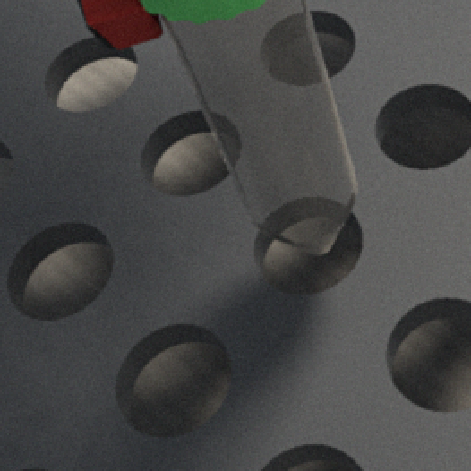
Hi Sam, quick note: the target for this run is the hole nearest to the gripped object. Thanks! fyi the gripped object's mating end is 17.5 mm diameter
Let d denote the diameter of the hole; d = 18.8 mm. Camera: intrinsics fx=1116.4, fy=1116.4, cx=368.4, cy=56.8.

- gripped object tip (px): (319, 243)
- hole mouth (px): (308, 244)
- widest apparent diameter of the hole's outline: 112 px
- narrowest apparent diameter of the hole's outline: 95 px
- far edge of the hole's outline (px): (292, 200)
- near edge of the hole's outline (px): (324, 290)
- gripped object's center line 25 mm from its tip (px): (289, 159)
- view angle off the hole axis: 31°
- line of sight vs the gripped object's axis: 31°
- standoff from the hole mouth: 3.8 mm
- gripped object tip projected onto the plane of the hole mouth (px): (322, 254)
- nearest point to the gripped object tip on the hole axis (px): (303, 233)

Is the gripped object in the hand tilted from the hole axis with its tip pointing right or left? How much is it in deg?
0°

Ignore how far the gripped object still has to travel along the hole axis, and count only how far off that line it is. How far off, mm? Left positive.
-1.8 mm

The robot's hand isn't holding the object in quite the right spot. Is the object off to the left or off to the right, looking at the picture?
It's off to the right.

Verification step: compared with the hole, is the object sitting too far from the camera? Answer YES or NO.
NO

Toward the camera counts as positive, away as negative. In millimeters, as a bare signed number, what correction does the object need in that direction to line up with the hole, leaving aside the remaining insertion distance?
-2.8
